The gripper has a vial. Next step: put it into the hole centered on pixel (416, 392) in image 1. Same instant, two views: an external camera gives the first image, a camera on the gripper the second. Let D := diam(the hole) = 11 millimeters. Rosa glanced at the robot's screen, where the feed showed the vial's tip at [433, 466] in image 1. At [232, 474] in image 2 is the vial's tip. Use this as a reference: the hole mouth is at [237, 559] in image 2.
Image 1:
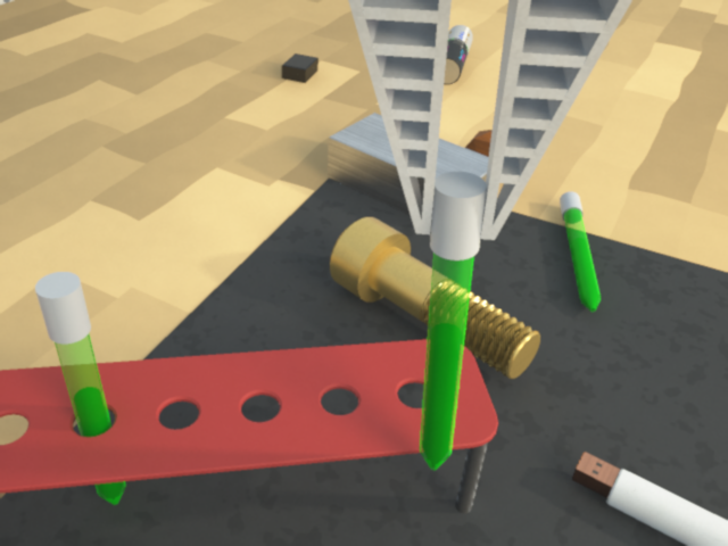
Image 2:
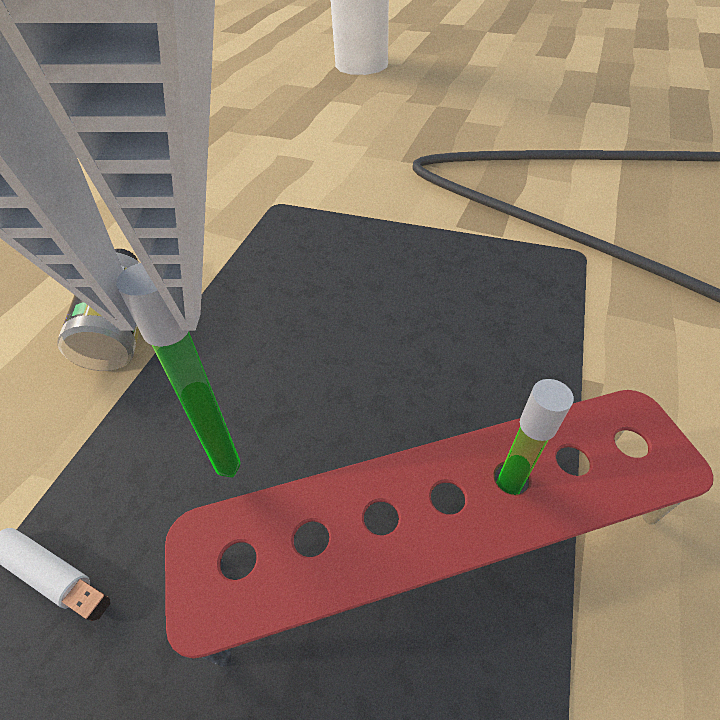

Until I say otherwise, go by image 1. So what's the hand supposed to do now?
Tilt the vial's rear end 3° right, pivoting on its bottom. Move the vial 8 mm left and 26 mm to the far side. Then guide it straight in.
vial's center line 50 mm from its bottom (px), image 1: [447, 322]
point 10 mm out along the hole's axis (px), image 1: [419, 368]
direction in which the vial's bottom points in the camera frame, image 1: [0.00, 0.79, 0.61]
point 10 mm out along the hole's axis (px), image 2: [228, 548]
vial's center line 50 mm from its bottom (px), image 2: [191, 385]
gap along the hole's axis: 2 mm
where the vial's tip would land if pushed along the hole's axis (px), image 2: [233, 476]
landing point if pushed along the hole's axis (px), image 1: [433, 470]

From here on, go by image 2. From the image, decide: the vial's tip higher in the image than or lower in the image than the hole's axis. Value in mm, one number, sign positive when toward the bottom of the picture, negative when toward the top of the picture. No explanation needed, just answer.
-27
